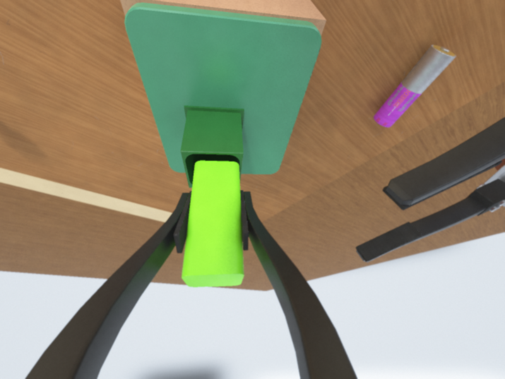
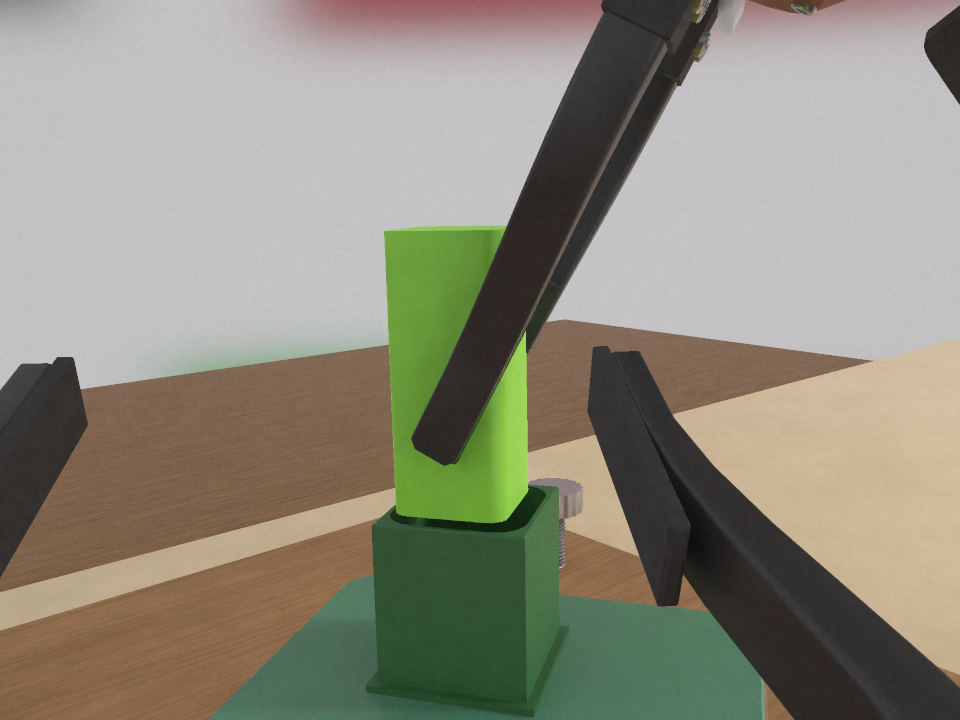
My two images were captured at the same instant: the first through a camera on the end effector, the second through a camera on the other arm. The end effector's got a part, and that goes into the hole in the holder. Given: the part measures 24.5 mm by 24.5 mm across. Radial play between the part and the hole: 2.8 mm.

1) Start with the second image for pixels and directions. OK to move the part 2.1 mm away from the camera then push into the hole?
Yes. It's already straight, so go ahead.

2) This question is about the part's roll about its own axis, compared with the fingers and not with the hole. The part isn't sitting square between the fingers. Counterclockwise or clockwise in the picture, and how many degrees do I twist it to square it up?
Counterclockwise, 3°

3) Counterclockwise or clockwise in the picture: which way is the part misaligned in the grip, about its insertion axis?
clockwise

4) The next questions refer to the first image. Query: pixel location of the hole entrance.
(213, 172)

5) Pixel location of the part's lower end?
(217, 175)

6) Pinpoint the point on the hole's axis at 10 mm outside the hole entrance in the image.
(213, 186)

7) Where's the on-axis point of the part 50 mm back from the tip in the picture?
(214, 260)

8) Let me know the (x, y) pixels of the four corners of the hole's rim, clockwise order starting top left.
(183, 153), (240, 155), (237, 187), (190, 187)

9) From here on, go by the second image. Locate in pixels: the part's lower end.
(464, 500)

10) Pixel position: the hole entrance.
(470, 504)

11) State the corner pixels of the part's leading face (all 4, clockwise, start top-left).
(390, 515), (430, 479), (531, 486), (503, 524)

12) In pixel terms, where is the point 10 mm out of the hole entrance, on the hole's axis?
(469, 460)

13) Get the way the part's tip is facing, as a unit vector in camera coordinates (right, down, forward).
[0.02, 0.98, 0.18]

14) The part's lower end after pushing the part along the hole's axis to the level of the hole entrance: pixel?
(464, 507)

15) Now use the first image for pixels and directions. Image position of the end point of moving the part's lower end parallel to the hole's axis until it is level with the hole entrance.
(217, 173)

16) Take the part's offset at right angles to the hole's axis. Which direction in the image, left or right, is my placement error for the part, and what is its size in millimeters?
Right, 2.4 mm

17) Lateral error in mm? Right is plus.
2.4 mm
